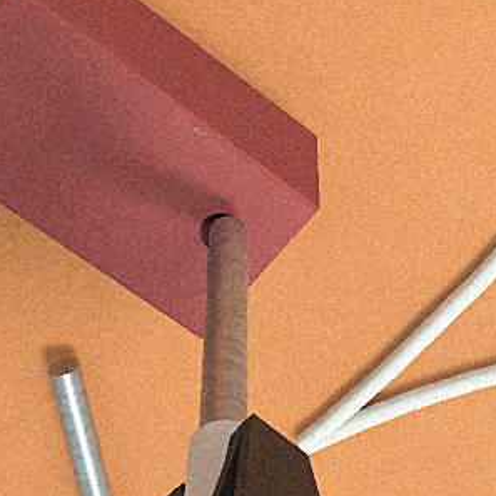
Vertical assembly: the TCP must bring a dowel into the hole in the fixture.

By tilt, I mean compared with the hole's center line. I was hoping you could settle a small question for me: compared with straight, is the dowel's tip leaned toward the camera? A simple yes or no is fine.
Yes
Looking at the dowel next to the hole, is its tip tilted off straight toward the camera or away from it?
Its tip is tilted off toward the camera.
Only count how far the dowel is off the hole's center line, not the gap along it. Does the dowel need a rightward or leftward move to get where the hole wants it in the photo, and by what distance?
Leftward, 1.2 mm
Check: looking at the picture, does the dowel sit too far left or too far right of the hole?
Too far right
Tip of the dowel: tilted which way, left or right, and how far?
3° to the left
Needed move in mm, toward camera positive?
-2.1 mm
